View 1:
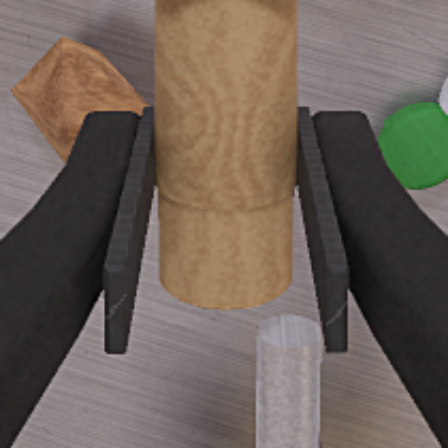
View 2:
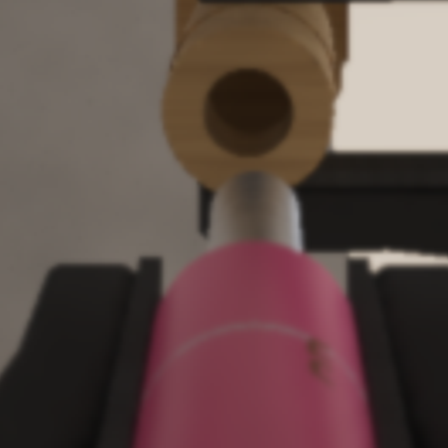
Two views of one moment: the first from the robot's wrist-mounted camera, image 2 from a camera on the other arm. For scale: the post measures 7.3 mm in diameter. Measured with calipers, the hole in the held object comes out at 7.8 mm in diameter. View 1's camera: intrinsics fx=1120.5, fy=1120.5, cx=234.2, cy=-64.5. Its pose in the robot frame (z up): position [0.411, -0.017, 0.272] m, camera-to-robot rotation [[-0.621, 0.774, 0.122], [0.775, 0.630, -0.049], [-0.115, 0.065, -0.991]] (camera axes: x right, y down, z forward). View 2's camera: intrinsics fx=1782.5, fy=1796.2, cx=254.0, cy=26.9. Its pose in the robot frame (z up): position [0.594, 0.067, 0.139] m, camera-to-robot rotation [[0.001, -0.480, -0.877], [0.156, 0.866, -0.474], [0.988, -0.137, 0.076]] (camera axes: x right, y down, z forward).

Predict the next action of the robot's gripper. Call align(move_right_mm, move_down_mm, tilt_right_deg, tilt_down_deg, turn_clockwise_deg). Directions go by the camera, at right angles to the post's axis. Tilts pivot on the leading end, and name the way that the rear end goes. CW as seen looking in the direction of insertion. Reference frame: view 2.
align(0.6, 7.1, -2, 0, 0)
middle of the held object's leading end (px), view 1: (225, 276)
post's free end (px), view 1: (288, 330)
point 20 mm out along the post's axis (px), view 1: (290, 161)
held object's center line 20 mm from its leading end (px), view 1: (226, 107)
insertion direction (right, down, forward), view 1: [0.00, 0.99, 0.16]
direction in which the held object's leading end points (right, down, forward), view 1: [0.00, 0.98, 0.19]
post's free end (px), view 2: (254, 213)
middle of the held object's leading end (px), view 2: (248, 113)
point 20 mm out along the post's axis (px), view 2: (254, 156)
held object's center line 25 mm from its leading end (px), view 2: (256, 59)
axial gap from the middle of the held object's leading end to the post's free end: 6 mm
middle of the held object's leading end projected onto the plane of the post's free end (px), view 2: (247, 129)
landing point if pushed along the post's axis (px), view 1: (225, 328)
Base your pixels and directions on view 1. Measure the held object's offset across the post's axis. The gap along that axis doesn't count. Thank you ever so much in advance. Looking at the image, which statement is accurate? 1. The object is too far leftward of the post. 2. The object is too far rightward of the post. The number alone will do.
1
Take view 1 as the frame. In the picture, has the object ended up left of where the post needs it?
Yes
